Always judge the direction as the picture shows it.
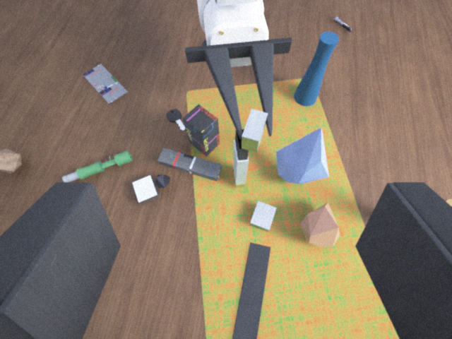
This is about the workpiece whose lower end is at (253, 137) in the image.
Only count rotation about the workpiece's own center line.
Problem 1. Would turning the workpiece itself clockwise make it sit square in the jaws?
No
